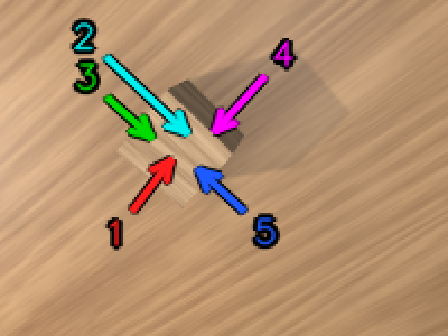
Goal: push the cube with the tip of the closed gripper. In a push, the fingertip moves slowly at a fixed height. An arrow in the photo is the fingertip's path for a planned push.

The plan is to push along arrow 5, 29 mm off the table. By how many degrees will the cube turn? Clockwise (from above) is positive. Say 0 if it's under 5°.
0
